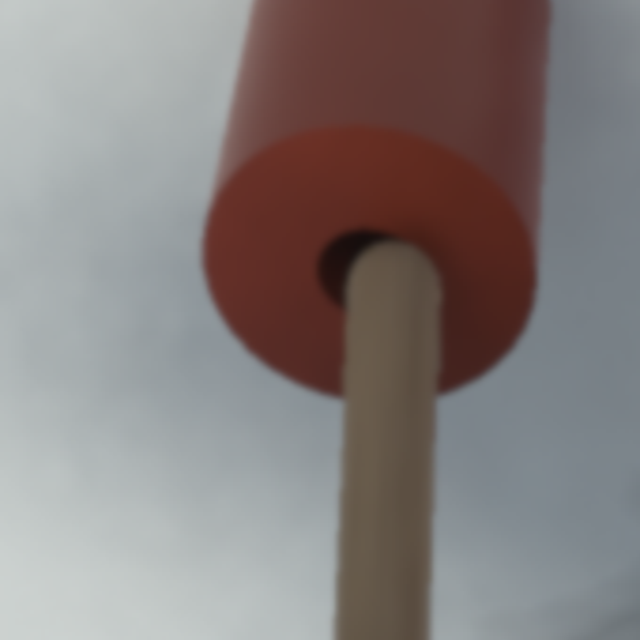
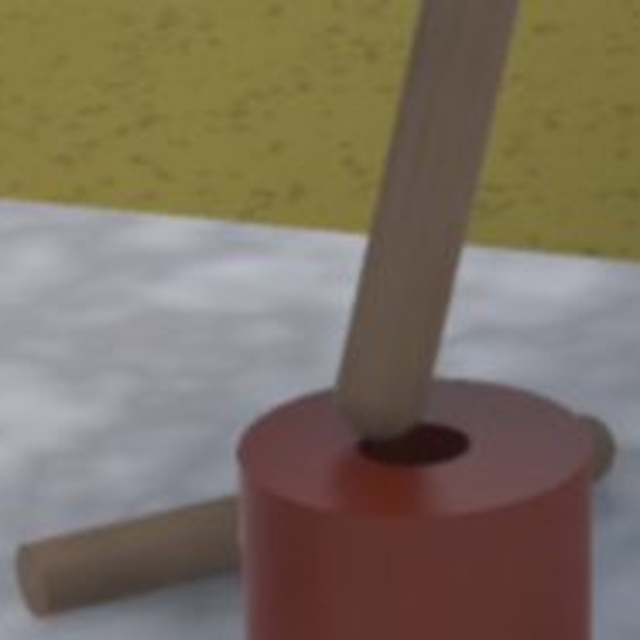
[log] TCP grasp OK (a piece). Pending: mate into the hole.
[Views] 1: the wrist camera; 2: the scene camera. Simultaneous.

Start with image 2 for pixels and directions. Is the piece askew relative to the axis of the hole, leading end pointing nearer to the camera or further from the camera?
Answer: nearer
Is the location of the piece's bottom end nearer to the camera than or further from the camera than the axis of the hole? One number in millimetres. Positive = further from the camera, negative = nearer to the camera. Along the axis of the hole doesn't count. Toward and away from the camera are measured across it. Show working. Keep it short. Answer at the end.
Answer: Image 2: leading end at [371, 437], hole at [413, 444]
Image 1: leading end at [395, 252], hole at [370, 274]
Let g be the gap along the axis, d the offset away from image 2's camera, and s the offset to the right in image 2
s ≈ -2.4 mm
In image 2 it looks 0.5 mm out along the axis: 0.92 g + 0.39 d = 0.5
In image 1 it looks 1.3 mm across the axis (right is positive): 0.93 d - 0.36 s = 1.3
Solving: g = 0.3 mm, d = 0.5 mm
=> 0.5
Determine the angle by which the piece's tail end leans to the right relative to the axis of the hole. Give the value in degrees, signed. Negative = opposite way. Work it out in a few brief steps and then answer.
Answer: Leading end at [371, 437]
20 mm back along its center line: [451, 87]
If it were straight, that would be at [363, 94]
The difference has a component of 88.6 px to the right
At about 18.3 px/mm, that's 88.6 / 18.3 = 4.8 mm
Its tail end leans asin(4.8 / 20) = 14° that way, so its leading end points to the left
=> 14
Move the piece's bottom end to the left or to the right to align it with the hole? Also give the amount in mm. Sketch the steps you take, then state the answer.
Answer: Leading end at [371, 437], hole at [413, 444]
Gap along the axis ≈ 0.3 mm
Pushed straight in, it lands at [371, 442]
Its miss has a component of 42.6 px to the left
Scale that way ≈ 17.64 px/mm
Offset = 42.6 / 17.64 = 2.4 mm
=> right, 2.4 mm
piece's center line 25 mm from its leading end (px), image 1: [381, 634]
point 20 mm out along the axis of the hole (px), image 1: [340, 506]
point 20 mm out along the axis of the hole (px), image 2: [407, 100]
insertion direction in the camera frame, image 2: [0.05, 0.87, 0.49]
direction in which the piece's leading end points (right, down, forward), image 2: [-0.20, 0.92, 0.34]
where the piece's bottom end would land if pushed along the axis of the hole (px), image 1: [396, 249]
